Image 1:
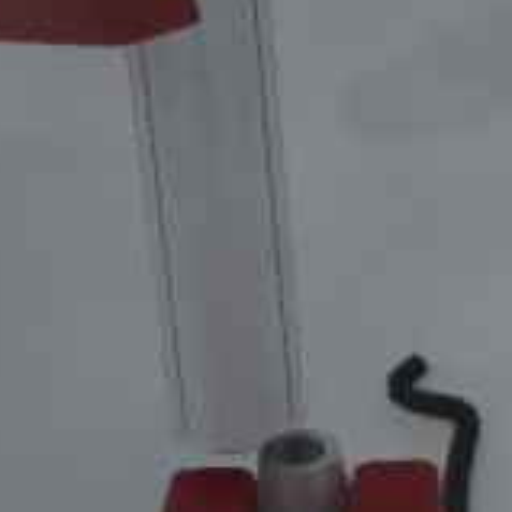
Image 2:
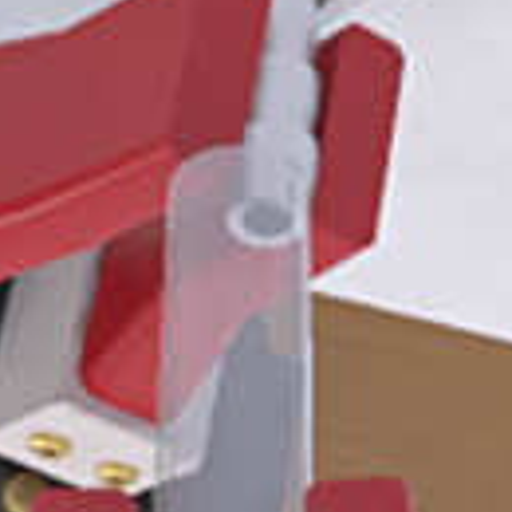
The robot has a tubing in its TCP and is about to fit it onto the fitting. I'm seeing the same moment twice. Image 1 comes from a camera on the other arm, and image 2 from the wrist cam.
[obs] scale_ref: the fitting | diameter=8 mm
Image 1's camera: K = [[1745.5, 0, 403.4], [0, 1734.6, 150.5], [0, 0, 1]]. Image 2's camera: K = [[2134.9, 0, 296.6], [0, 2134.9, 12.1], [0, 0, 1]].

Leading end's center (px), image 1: (238, 420)
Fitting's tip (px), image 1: (299, 451)
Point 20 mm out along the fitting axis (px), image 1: (273, 213)
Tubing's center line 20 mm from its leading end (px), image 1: (214, 182)
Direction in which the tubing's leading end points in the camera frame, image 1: [0.05, 0.93, 0.37]
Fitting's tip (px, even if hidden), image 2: (267, 221)
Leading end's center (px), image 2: (238, 189)
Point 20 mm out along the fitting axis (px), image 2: (259, 440)
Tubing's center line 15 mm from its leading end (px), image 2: (235, 351)
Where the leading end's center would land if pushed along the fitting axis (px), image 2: (239, 177)
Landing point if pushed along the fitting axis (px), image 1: (240, 433)
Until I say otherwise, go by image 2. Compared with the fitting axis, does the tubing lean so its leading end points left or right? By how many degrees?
Left, 1°
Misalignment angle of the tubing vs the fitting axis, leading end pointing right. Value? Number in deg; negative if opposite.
-1
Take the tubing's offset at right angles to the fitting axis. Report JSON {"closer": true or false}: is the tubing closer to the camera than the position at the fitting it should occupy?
{"closer": true}
